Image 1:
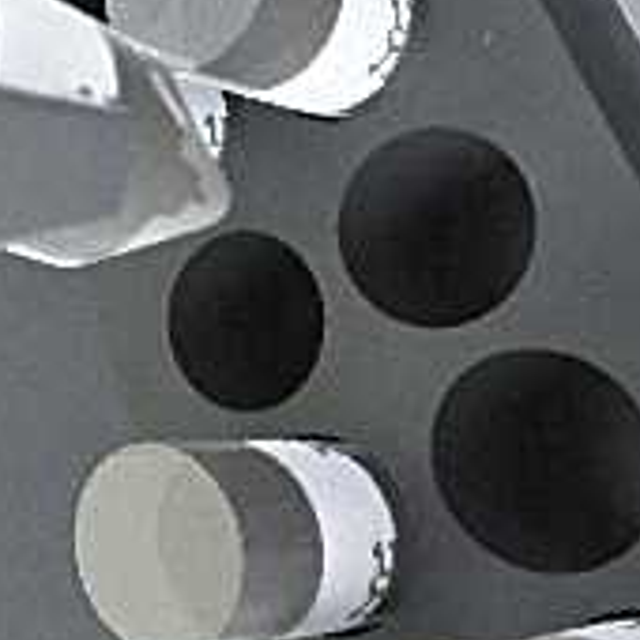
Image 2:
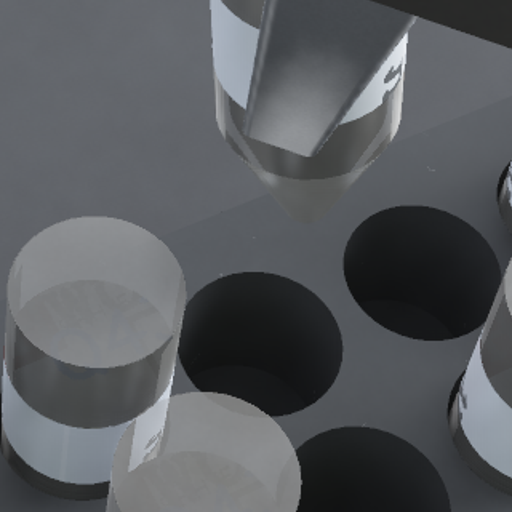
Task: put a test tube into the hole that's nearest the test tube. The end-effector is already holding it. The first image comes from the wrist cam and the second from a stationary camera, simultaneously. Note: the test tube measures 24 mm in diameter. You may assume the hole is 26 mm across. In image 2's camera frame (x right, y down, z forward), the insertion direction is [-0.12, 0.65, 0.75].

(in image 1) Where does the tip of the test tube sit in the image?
(207, 199)

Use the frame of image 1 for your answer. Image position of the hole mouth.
(431, 226)

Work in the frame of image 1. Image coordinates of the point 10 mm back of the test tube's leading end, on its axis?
(152, 177)

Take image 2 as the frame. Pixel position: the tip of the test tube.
(306, 205)

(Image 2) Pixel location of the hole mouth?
(259, 342)

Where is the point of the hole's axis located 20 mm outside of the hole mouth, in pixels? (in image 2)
(276, 270)

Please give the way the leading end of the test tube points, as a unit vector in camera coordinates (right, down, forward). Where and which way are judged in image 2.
[0.01, 0.67, 0.74]

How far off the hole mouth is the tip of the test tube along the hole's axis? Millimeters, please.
41.9 mm

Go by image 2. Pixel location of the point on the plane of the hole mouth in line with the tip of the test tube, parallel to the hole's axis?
(267, 363)

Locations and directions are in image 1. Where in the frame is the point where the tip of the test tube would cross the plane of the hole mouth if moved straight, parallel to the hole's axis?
(403, 233)

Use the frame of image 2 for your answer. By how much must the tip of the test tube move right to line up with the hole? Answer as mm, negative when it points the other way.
-1.9

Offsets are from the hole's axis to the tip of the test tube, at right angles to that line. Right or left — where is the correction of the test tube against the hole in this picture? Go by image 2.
Left

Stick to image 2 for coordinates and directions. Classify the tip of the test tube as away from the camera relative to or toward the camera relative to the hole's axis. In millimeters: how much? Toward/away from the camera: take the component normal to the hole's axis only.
toward, 3.3 mm

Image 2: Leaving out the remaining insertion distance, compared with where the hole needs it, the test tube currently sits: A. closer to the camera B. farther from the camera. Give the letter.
A

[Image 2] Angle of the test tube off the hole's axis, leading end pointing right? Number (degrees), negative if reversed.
8

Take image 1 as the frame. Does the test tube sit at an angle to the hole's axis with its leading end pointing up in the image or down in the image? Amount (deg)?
down, 8°

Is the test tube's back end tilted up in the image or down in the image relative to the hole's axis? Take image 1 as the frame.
up
